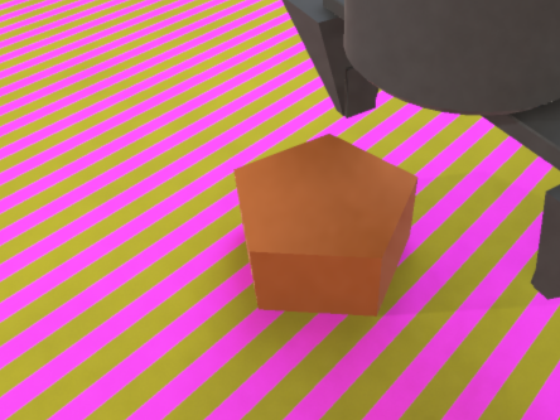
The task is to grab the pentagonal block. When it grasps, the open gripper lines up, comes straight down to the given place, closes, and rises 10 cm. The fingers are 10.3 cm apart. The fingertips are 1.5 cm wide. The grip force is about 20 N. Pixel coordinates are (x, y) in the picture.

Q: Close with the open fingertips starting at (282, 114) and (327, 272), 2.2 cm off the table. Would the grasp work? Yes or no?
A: No
